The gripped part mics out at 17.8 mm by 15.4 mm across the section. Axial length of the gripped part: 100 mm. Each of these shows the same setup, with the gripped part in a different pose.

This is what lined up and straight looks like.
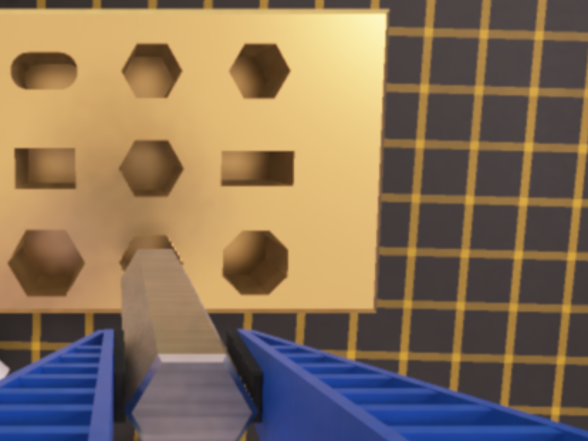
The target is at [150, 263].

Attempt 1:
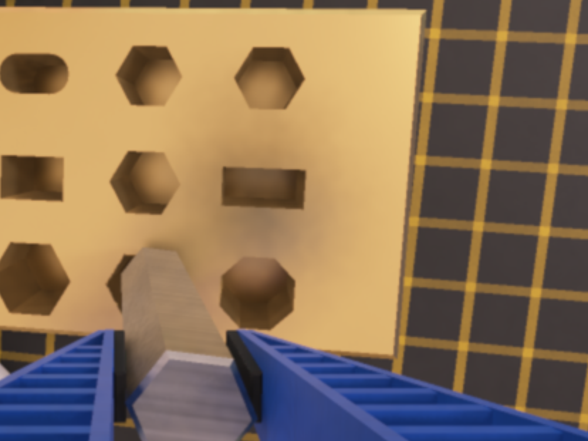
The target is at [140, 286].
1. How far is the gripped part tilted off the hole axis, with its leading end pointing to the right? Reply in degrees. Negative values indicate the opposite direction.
-9.4
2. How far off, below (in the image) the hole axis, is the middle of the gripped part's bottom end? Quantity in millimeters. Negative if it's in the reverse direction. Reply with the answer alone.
-3
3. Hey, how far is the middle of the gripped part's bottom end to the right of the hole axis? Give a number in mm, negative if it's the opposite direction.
4
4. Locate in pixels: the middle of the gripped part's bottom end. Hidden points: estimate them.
[154, 277]
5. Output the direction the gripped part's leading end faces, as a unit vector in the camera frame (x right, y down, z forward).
[0.00, -0.12, 0.99]
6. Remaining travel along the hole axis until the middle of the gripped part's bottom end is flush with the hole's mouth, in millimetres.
Unclear from nearly end-on: roughly 0 to 15 mm. A side view would settle it.

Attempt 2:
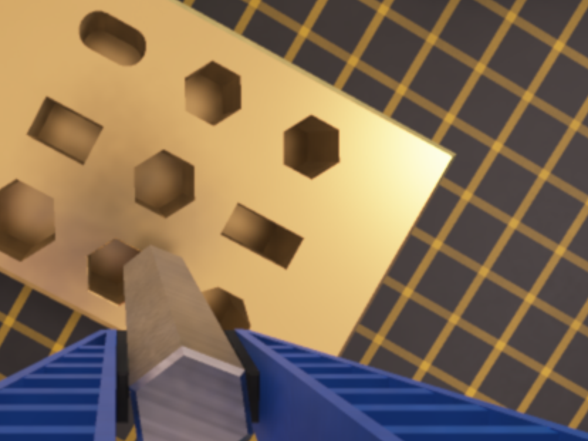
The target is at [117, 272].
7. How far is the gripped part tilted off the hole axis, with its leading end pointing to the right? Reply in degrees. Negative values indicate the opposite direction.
0.7
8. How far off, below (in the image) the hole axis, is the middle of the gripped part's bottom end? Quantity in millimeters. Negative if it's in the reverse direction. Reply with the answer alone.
0
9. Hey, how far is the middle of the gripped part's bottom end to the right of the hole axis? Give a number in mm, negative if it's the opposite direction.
10
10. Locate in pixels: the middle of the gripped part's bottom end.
[154, 277]
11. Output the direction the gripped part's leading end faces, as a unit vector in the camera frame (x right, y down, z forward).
[0.00, -0.12, 0.99]
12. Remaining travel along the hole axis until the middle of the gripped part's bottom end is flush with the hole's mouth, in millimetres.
Unclear from nearly end-on: roughly 1 to 24 mm. A side view would settle it.

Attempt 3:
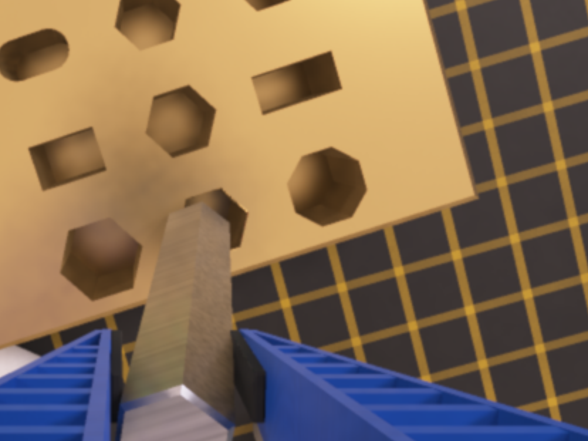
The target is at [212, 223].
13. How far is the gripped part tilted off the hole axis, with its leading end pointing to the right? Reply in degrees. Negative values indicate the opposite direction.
6.2
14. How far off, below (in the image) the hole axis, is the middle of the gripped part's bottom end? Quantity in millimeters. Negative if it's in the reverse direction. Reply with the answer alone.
2
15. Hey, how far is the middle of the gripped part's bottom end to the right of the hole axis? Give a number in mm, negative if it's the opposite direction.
-4
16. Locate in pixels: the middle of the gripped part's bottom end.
[196, 233]
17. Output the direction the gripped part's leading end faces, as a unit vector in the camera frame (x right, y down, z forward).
[0.13, -0.29, 0.95]
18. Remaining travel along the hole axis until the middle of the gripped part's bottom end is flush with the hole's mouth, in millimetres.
Unclear from nearly end-on: roughly 0 to 14 mm. A side view would settle it.
